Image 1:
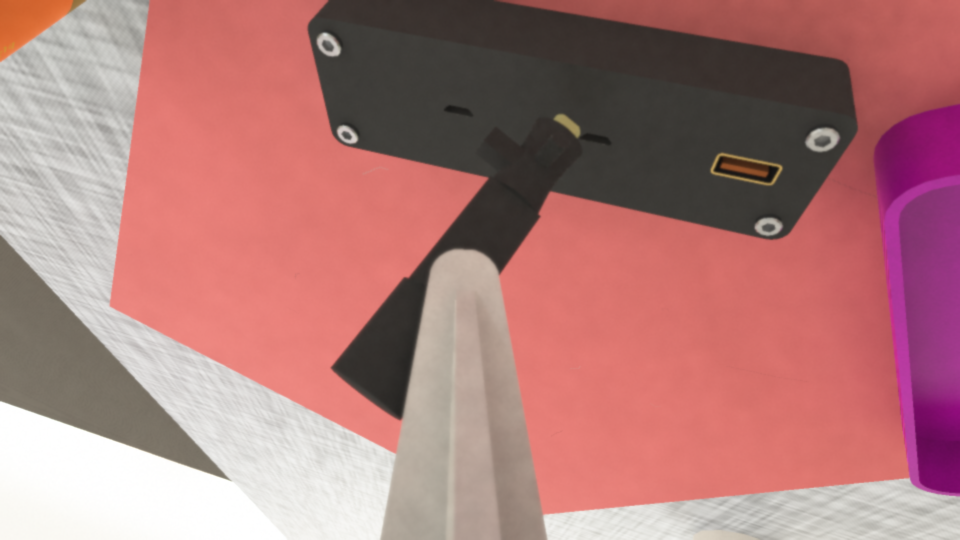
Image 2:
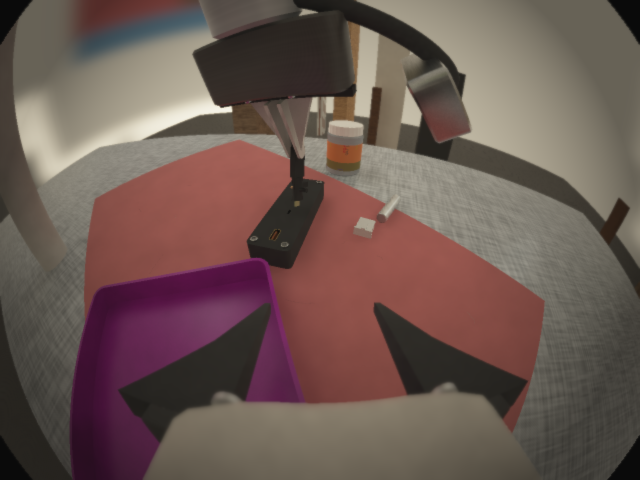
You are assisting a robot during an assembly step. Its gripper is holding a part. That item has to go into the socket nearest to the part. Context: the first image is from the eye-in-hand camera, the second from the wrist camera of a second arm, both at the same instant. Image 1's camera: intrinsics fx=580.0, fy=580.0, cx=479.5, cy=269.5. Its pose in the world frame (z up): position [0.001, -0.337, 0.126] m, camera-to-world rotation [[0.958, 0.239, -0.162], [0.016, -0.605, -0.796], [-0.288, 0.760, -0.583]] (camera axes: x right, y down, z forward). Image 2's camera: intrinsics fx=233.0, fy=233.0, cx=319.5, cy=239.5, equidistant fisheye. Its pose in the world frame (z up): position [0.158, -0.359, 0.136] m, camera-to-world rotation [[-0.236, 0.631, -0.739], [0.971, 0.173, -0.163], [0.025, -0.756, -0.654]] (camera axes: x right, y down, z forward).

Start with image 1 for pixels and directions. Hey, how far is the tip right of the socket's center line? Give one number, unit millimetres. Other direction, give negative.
-6
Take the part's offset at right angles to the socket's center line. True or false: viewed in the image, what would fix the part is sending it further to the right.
True
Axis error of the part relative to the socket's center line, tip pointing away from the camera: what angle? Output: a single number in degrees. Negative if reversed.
-4.4
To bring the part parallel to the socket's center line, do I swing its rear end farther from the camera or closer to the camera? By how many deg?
closer, 4.4°
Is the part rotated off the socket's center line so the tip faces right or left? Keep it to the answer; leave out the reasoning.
right
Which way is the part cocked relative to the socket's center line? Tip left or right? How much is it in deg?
right, 14.1°
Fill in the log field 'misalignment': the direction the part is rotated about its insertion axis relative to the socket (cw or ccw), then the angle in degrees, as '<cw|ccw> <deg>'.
cw 24.3
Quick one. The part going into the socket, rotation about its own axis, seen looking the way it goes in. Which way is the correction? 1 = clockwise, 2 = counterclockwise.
2
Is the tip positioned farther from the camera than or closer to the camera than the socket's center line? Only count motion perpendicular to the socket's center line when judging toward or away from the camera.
closer
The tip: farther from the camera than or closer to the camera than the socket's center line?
closer
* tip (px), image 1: [570, 122]
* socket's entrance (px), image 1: [596, 138]
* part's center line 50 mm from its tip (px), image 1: [442, 292]
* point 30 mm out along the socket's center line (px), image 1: [569, 235]
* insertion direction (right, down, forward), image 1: [0.29, -0.76, 0.58]
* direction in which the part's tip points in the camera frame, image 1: [0.52, -0.71, 0.48]
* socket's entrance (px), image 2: [289, 211]
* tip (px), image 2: [297, 205]
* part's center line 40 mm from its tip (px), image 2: [297, 160]
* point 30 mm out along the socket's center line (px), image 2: [287, 181]
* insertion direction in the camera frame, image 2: [-0.03, 0.76, 0.65]
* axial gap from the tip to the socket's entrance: 4 mm
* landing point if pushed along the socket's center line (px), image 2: [297, 209]
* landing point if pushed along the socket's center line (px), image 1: [573, 111]
